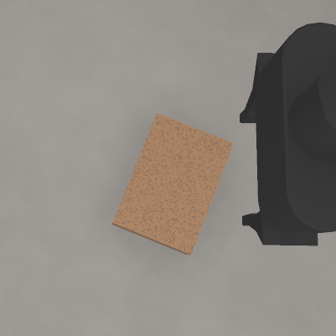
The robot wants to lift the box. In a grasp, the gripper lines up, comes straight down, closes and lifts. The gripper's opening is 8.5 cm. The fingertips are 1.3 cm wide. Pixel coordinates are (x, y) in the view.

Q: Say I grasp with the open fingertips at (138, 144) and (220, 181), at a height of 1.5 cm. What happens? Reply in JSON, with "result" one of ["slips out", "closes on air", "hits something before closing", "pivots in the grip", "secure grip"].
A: {"result": "secure grip"}
